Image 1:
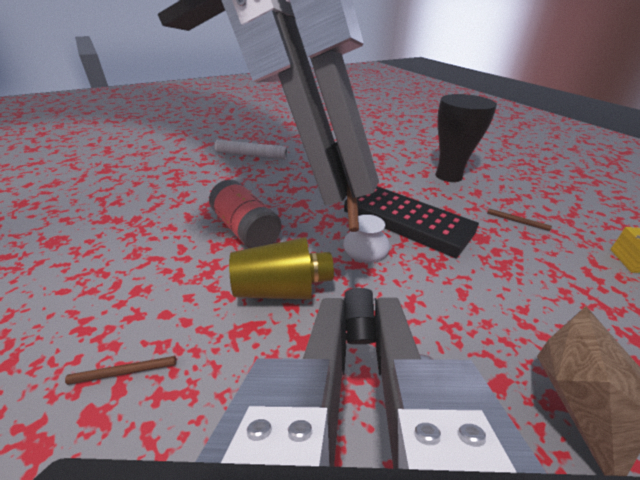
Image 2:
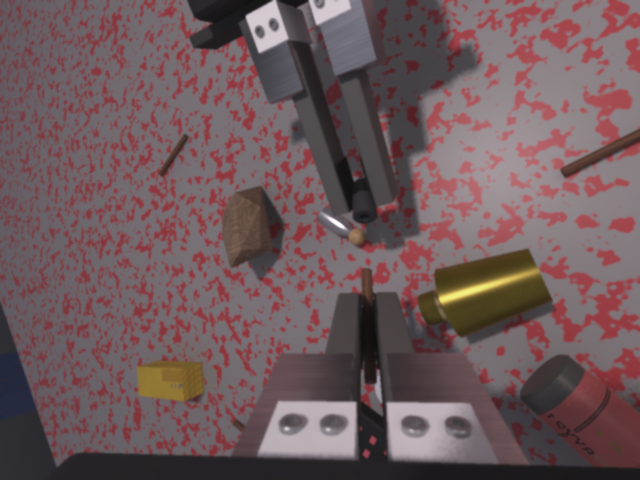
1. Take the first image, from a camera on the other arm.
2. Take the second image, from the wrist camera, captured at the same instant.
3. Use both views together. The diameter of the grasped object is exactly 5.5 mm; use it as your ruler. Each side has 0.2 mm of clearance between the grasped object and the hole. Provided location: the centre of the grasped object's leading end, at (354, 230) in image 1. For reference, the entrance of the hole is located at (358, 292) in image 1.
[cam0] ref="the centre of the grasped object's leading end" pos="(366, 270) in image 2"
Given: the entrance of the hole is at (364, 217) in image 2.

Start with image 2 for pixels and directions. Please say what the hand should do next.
It's lined up and straight, so push it straight in.
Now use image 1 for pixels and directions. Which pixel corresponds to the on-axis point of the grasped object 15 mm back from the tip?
(352, 205)
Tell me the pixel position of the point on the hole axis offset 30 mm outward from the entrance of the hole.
(354, 236)
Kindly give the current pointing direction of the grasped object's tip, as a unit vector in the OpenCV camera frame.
[0.03, 0.91, -0.41]
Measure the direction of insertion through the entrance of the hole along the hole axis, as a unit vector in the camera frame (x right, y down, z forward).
[0.03, 0.91, -0.41]
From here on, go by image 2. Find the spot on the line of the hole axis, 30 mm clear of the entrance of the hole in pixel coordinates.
(366, 263)
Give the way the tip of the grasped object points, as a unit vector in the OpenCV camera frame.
[0.02, -0.85, 0.53]
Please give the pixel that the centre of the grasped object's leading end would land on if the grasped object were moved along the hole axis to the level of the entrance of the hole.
(364, 217)
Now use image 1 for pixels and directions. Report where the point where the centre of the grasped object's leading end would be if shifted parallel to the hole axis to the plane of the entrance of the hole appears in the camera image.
(358, 292)
